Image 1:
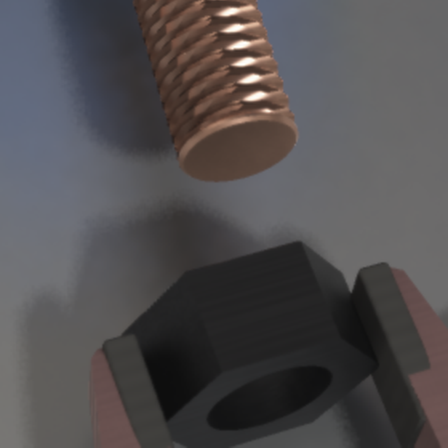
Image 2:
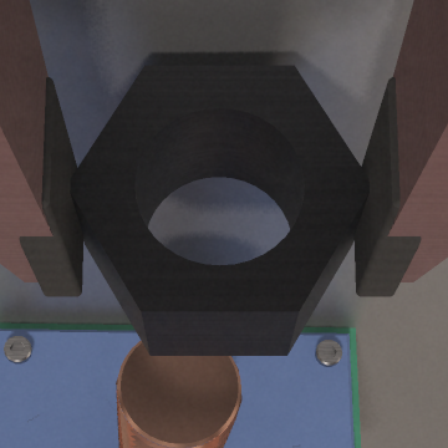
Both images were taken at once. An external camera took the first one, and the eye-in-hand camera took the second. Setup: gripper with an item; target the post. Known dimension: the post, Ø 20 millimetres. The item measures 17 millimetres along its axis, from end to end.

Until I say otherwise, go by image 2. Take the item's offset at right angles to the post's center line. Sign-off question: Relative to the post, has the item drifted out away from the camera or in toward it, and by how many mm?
Out away from the camera, 15.7 mm

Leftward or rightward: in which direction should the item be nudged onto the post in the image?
Leftward

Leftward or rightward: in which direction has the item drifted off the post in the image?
Rightward

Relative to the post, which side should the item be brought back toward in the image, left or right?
Left

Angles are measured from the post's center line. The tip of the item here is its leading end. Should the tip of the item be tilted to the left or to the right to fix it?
The tip should be tilted to the left.

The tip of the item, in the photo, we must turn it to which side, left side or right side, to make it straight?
left

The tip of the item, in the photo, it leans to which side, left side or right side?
right
